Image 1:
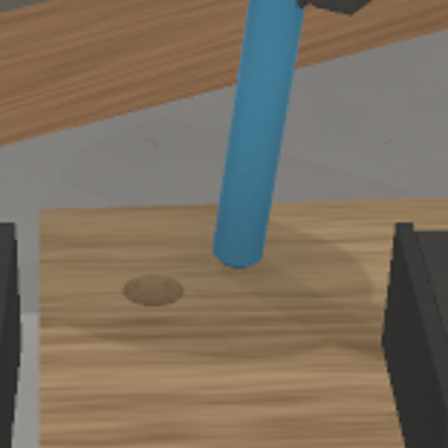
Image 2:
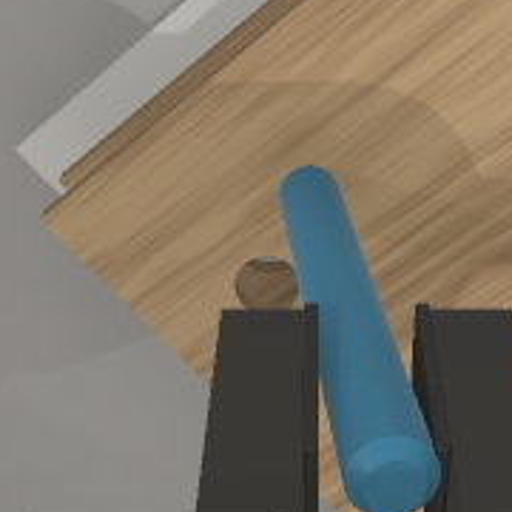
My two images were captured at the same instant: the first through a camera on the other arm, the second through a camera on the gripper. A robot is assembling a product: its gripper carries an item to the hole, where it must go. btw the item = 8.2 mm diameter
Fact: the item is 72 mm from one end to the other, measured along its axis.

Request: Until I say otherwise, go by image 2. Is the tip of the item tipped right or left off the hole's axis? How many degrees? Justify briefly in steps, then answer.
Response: Tip at [308, 191]
50 mm back along its center line: [358, 361]
If it were straight, that would be at [311, 384]
The difference has a component of 45.4 px right
At about 10.03 px/mm, that's 45.4 / 10.03 = 4.5 mm
Its rear end leans asin(4.5 / 50) = 5° that way, so its tip points left
Final answer: left, 5°

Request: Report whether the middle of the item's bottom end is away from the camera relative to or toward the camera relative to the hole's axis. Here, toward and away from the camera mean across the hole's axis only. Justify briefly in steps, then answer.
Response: Image 2: tip at [308, 191], hole at [267, 285]
Image 1: tip at [236, 260], hole at [153, 290]
Let g be the gap along the axis, d the offset away from image 2's camera, and s the offset to the right in image 2
s ≈ 5.4 mm
In image 2 it looks -13.3 mm out along the axis: 0.46 g + 0.89 d - 0.03 s = -13.3
In image 1 it looks 4.9 mm out along the axis: 0.85 g - 0.42 d - 0.31 s = 4.9
Solving: g = 0.4 mm, d = -14.9 mm
Final answer: toward

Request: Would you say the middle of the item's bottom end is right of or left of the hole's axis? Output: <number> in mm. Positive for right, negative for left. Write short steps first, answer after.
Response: Tip at [308, 191], hole at [267, 285]
Gap along the axis ≈ 0.4 mm
Pushed straight in, it lands at [308, 189]
Its miss has a component of 38.4 px right
Scale that way ≈ 7.06 px/mm
Offset = 38.4 / 7.06 = 5.4 mm
Final answer: 5.4

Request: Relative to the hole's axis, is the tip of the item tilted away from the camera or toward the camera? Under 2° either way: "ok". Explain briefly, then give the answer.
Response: Tip at [308, 191]
50 mm back along its center line: [358, 361]
If it were straight, that would be at [311, 384]
The difference has a component of 22.7 px toward the camera
At about 8.55 px/mm, that's 22.7 / 8.55 = 2.7 mm
Its rear end leans asin(2.7 / 50) = 3° that way, so its tip points away from the camera
Final answer: away
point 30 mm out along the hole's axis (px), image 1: [153, 114]
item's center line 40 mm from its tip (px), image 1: [273, 27]
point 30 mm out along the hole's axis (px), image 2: [261, 398]
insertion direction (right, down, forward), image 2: [-0.01, -0.53, 0.85]
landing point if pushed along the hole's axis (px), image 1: [235, 262]
